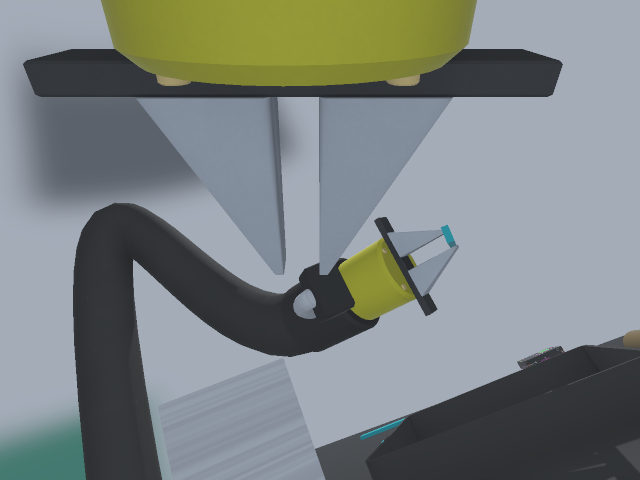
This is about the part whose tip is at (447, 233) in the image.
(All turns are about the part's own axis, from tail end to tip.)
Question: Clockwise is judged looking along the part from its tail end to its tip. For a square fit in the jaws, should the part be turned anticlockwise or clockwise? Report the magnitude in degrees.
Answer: clockwise, 6.8°
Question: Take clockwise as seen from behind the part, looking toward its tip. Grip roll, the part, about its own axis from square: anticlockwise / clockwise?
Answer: anticlockwise
